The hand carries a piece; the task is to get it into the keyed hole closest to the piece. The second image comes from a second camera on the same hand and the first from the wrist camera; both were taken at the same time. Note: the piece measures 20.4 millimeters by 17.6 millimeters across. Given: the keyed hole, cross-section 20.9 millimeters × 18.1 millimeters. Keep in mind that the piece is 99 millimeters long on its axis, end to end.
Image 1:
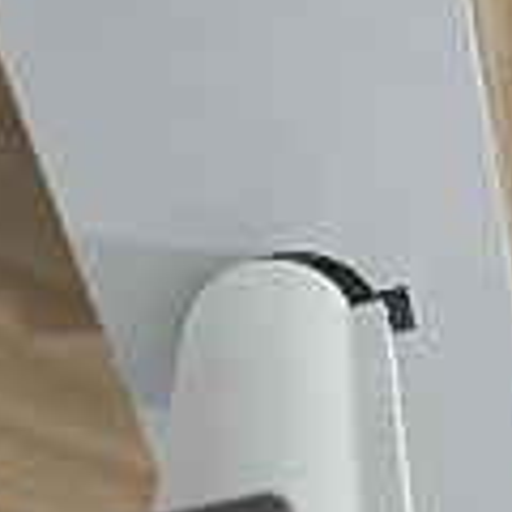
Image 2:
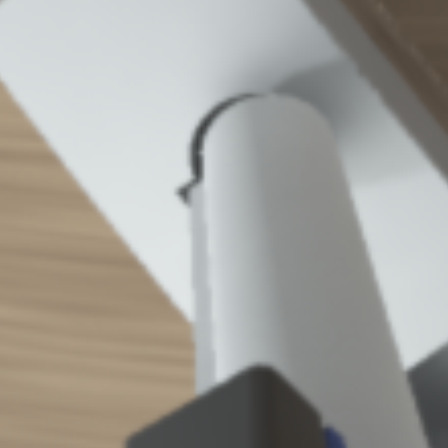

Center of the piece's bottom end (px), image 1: (272,350)
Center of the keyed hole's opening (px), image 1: (293,333)
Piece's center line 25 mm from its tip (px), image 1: (267,454)
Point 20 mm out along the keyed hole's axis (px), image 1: (298,462)
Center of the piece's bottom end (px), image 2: (269,153)
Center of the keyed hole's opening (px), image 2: (256,157)
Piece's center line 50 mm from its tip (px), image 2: (307,363)
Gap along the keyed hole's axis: 2.4 mm
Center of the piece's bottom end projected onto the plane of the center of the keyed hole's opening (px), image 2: (270,149)
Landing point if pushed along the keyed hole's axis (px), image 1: (271,336)
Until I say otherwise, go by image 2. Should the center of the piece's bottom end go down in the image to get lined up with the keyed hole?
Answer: Yes
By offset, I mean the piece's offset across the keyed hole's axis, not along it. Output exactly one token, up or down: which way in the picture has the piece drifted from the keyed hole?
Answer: up
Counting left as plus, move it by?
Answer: 1.9 mm
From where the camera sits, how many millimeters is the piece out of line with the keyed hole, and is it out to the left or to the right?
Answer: 1.9 mm, to the right
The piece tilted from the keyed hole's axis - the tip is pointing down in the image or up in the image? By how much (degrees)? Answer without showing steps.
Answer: Up, 13°
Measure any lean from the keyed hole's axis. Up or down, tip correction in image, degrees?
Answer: Down 13°
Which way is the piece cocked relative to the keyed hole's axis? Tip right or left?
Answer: Left
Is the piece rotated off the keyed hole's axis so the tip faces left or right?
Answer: Left
